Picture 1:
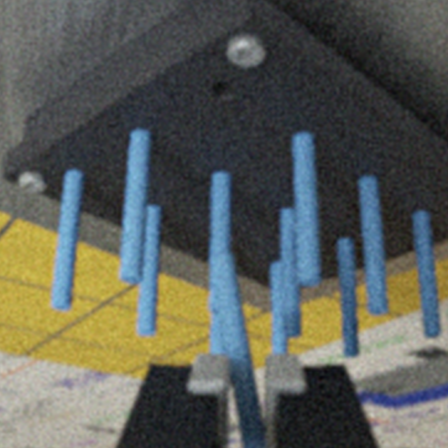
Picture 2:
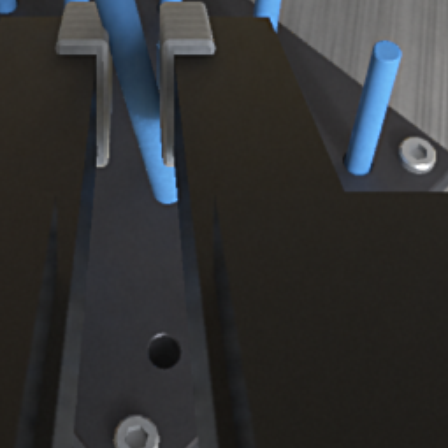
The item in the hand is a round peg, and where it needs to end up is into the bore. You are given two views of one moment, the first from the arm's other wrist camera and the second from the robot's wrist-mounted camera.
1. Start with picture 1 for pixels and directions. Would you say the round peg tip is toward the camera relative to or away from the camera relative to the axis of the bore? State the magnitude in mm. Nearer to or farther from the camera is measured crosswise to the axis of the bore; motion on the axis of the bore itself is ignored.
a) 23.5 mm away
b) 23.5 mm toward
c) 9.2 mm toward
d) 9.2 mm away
d
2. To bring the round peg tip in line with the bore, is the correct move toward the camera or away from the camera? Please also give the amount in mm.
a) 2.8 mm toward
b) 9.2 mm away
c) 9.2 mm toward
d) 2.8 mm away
c
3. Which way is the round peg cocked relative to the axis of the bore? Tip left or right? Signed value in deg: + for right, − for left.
-10
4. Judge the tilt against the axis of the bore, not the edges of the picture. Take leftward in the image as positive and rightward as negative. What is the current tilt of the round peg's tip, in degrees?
10°
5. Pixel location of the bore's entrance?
[224, 90]
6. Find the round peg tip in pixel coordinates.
[221, 256]
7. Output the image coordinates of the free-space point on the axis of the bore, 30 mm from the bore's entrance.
[221, 241]
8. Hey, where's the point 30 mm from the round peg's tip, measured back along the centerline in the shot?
[251, 426]
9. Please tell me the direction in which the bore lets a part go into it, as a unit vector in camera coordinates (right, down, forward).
[0.00, -0.91, 0.42]
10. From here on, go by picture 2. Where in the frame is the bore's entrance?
[164, 351]
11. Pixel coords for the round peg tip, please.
[168, 190]
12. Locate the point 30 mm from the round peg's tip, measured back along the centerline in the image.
[129, 51]
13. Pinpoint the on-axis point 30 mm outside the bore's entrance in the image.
[168, 250]
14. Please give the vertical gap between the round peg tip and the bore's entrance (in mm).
28.7 mm
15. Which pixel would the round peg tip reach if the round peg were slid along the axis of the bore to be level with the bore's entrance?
[164, 289]
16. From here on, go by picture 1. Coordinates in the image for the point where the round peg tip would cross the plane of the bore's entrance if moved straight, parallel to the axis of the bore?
[223, 118]
